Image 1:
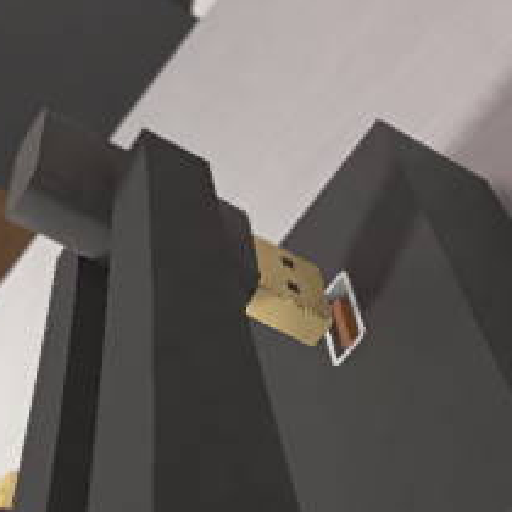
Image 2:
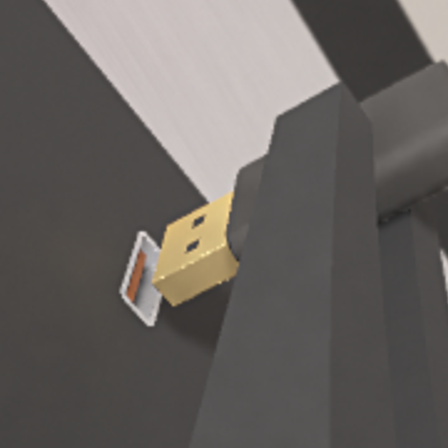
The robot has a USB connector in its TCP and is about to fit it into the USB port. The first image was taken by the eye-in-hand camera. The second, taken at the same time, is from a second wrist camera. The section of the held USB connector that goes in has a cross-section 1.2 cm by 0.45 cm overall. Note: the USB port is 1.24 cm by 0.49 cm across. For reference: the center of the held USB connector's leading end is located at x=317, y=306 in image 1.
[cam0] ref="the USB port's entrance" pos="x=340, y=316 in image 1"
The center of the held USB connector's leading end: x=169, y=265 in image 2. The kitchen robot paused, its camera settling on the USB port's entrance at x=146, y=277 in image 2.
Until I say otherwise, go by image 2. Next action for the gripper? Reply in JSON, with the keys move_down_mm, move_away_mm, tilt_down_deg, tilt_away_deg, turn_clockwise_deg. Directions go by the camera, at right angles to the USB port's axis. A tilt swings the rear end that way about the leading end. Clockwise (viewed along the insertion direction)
{"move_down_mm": -0.1, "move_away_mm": 0.2, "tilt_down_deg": 0, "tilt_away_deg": 0, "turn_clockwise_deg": 0}
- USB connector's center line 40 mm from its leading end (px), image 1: x=39, y=166
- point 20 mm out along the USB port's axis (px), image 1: x=208, y=250
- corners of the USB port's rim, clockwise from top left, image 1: x=342, y=275, x=361, y=334, x=337, y=361, x=321, y=301
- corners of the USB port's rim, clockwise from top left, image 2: x=143, y=234, x=165, y=261, x=149, y=322, x=124, y=294
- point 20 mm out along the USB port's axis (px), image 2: x=278, y=207
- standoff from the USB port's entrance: 3.7 mm
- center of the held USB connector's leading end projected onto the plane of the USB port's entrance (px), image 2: x=145, y=278
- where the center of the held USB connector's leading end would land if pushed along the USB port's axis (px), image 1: x=340, y=317
